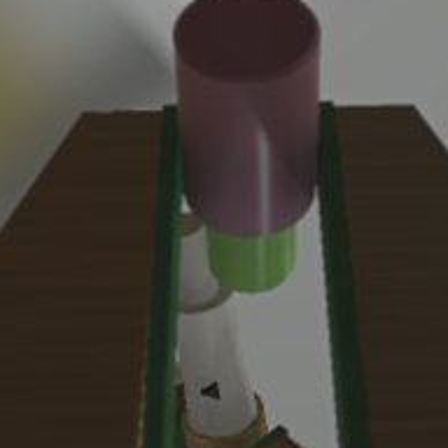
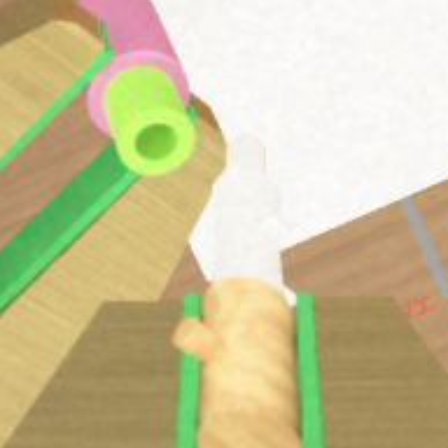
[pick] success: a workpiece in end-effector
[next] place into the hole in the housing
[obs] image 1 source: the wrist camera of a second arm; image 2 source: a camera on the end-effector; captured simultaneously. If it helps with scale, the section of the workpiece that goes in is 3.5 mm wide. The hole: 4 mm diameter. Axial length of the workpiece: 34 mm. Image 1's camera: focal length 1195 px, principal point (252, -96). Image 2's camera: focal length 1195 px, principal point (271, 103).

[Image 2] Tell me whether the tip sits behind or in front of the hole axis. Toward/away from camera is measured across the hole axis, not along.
Behind
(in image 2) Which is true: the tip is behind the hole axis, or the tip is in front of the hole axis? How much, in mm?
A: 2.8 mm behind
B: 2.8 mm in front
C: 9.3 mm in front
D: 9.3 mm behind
A
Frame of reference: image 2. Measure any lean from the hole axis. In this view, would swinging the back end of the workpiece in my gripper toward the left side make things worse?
Yes
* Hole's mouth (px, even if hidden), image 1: (251, 256)
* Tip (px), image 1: (184, 224)
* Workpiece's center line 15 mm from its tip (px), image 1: (212, 361)
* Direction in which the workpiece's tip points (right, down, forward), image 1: [-0.15, -0.91, -0.38]
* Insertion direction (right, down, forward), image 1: [-0.01, -0.81, -0.58]
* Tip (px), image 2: (246, 147)
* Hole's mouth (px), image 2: (156, 142)
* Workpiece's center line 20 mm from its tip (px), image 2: (248, 301)
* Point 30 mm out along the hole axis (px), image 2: (240, 364)
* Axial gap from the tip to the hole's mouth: 2.5 mm
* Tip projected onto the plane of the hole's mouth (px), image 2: (239, 133)
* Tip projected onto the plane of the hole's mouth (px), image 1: (182, 204)
